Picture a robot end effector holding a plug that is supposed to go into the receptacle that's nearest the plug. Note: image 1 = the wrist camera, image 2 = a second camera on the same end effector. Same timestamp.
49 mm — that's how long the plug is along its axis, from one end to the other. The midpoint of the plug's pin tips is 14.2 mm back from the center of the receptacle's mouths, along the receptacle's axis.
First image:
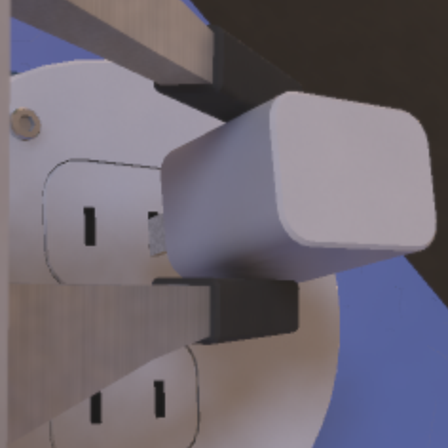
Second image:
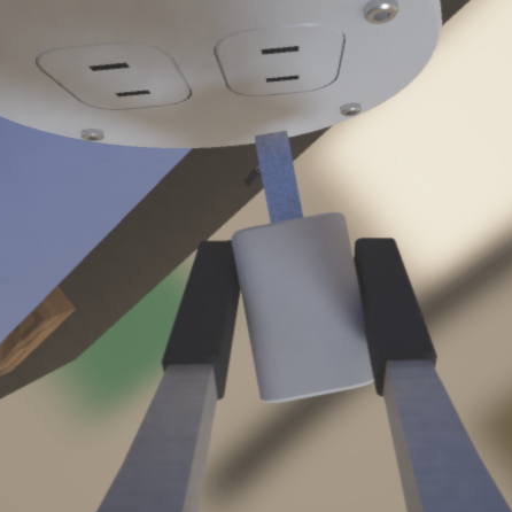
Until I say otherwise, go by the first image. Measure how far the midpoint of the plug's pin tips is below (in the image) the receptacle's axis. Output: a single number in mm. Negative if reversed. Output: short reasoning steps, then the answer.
Leading end at (185, 239), receptacle at (122, 228)
Gap along the axis ≈ 14.2 mm
Pushed straight in, it lands at (142, 247)
Its miss has a component of 23.0 px toward the bottom of the picture
Scale that way ≈ 5.51 px/mm
Offset = 23.0 / 5.51 = 4.2 mm
So: +4.2

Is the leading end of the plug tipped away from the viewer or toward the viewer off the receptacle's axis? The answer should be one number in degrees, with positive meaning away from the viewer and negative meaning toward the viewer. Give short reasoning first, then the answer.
If it were straight, the plug would be seen about 33° from end-on
It's seen about 32° from end-on
Its back end leans 33 - 32 = 1° toward the viewer, so its leading end points away from the viewer
So: +1

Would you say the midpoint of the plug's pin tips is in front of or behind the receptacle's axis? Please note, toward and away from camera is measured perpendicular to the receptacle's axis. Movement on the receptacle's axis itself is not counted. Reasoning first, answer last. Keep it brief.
The first image: leading end at (185, 239), receptacle at (122, 228)
The second image: leading end at (272, 144), receptacle at (281, 65)
Let g be the gap along the axis, d the offset away from the first image's camera, and s the offset downward in the first image
s ≈ 4.2 mm
In the first image it looks 9.7 mm out along the axis: 0.5 g + 0.87 d - 0.02 s = 9.7
In the second image it looks 14.6 mm out along the axis: 0.91 g + 0.4 d + 0.09 s = 14.6
Solving: g = 14.3 mm, d = 3.0 mm
So: behind

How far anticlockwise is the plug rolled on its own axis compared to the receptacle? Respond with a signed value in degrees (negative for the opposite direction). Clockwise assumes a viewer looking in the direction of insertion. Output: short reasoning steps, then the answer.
Across its leading end, its midline runs from (183, 222) to (186, 257)
Matched to the receptacle, that would run from (183, 222) to (186, 257)
So it's rolled about 0°
So: 0

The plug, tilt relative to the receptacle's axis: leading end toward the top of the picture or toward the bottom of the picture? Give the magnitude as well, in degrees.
down, 5°

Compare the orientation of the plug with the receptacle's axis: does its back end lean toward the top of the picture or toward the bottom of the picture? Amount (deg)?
up, 5°
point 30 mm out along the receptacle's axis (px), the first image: (217, 207)
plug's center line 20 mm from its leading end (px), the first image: (248, 216)
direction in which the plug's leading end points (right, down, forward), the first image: [-0.69, 0.14, 0.71]
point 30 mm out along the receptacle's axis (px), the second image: (296, 216)
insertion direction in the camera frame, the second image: [-0.10, -0.99, 0.01]
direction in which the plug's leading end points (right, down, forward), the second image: [-0.19, -0.98, 0.06]
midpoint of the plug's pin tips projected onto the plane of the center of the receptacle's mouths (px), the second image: (265, 75)

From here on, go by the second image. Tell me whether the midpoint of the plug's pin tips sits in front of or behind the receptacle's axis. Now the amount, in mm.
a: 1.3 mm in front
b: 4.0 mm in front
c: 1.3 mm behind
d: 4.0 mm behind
d

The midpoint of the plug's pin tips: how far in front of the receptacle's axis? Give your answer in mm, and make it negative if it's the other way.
-4.0
